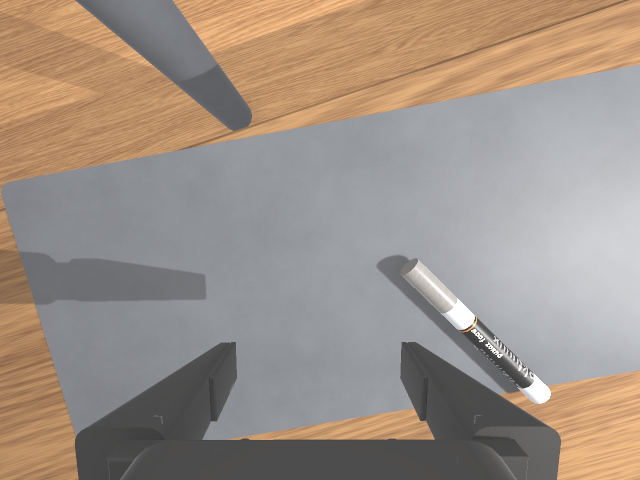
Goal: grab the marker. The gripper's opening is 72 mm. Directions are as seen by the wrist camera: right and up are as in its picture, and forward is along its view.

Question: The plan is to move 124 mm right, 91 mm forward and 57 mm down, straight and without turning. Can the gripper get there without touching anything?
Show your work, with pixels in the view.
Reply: Path of the gripper's tip: [318, 359] to [484, 385]
Height above the table: 89 mm to 7 mm
After 146 mm, a finger hits the marker at [526, 380].
Answer: No.

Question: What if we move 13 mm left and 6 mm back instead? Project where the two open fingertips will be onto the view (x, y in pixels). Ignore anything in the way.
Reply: [201, 366] and [372, 366]

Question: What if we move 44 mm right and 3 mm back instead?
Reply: [337, 363] and [505, 362]
